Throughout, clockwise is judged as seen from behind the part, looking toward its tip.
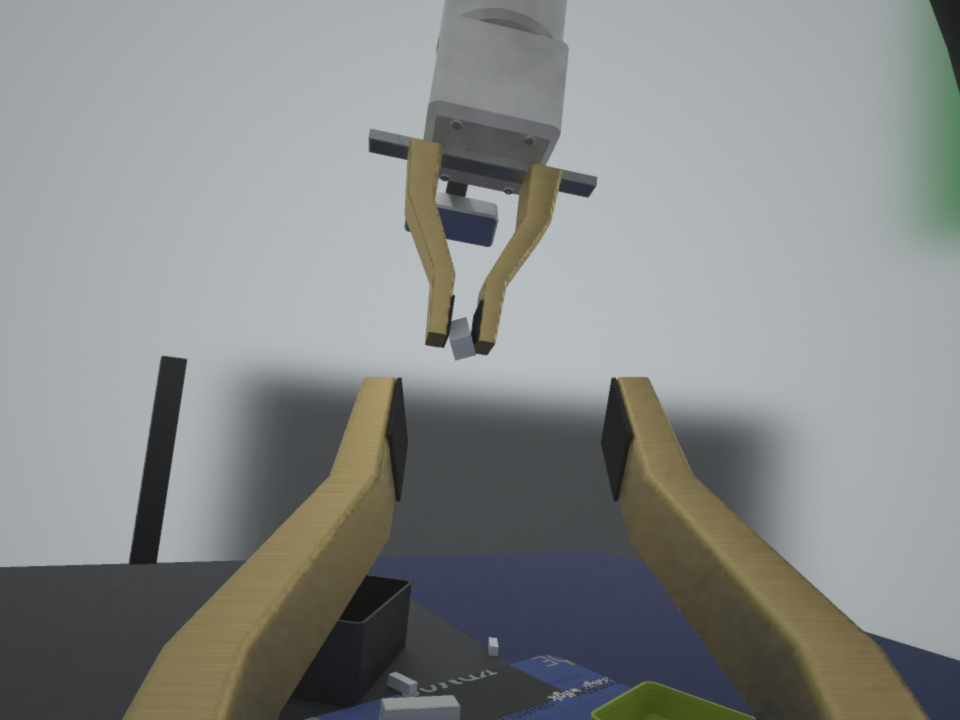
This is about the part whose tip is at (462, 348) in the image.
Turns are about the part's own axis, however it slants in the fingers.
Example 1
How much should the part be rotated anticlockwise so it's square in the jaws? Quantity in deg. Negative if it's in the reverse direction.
25
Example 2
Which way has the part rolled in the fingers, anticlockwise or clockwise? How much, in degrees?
25° clockwise
